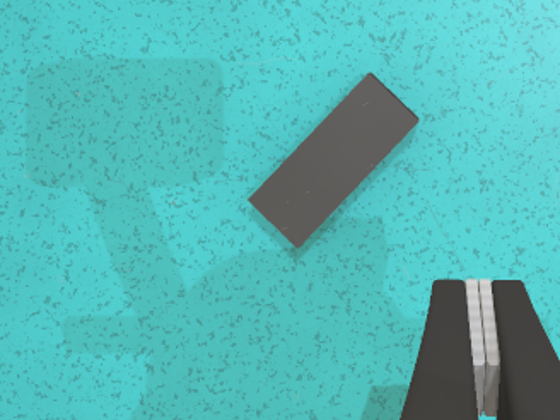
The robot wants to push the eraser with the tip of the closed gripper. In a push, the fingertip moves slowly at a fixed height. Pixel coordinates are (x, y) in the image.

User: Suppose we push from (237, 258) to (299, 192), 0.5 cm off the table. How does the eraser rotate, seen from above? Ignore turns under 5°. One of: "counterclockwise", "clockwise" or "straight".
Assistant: straight
